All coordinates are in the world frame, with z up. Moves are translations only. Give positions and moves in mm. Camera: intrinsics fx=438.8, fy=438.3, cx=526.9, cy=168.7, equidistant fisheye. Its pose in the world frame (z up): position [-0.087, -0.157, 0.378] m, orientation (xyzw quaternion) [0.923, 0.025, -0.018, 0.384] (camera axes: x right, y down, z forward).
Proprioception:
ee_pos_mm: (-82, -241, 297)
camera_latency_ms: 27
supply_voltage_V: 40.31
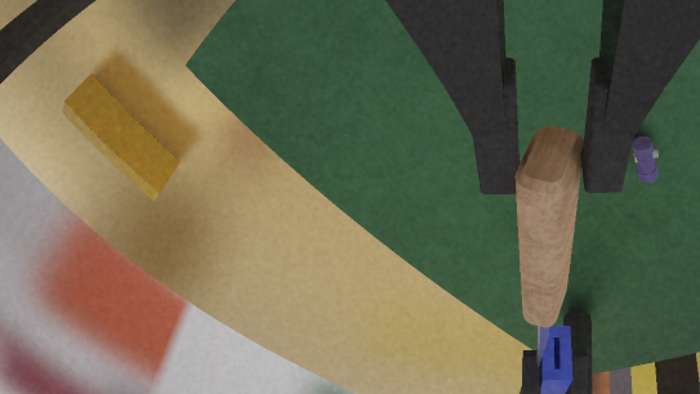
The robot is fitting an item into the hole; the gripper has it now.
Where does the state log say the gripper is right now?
(-82, -241, 297)

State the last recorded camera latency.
27 ms
